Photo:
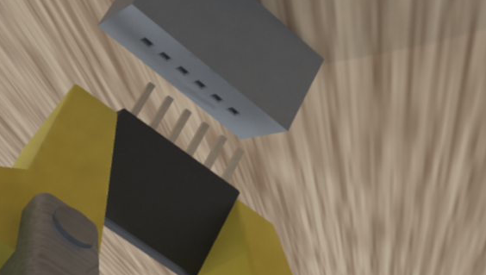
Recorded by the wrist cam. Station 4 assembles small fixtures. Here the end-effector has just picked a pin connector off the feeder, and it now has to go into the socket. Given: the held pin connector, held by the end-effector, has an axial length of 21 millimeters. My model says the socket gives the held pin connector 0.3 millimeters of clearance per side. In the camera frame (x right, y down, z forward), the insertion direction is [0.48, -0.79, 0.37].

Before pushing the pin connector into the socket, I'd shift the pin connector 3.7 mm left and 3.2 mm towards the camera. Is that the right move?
No. Turn the pin connector 4° clockwise, as seen from its back end. Then make that move, and push it straight in.
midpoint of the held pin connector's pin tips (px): [196, 117]
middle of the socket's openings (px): [191, 77]
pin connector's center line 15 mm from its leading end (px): [149, 201]
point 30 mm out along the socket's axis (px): [89, 252]
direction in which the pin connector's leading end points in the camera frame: [0.48, -0.79, 0.37]
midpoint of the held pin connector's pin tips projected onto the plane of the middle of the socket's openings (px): [208, 97]
